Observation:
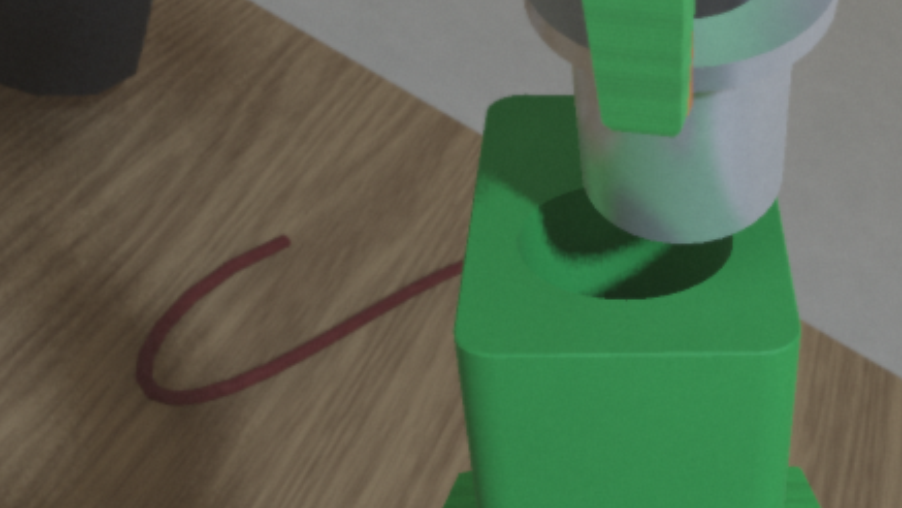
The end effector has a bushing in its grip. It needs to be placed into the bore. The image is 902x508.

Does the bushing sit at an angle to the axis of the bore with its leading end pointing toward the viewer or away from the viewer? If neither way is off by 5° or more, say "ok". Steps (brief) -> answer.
If it were straight, the bushing would be seen about 61° from end-on
It's seen about 47° from end-on
Its tail end leans 61 - 47 = 14° toward the viewer, so its leading end points away from the viewer
So: Away
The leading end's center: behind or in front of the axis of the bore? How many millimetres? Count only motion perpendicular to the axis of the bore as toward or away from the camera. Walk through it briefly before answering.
Leading end at [682, 169], bore at [625, 238]
Gap along the axis ≈ 5.0 mm
Pushed straight in, it lands at [681, 224]
Its miss has a component of 14.6 px away from the viewer
Scale that way ≈ 6.46 px/mm
Offset = 14.6 / 6.46 = 2.3 mm
So: Behind, 2.3 mm
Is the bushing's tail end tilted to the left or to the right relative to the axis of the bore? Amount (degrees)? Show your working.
Leading end at [682, 169]
10 mm back along its center line: [681, 67]
If it were straight, that would be at [684, 49]
The difference has a component of 3.2 px to the left
At about 13.4 px/mm, that's 3.2 / 13.4 = 0.2 mm
Its tail end leans asin(0.2 / 10) = 1° that way, so its leading end points to the right
So: Left, 1°
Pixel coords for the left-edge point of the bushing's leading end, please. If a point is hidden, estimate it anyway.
[582, 169]
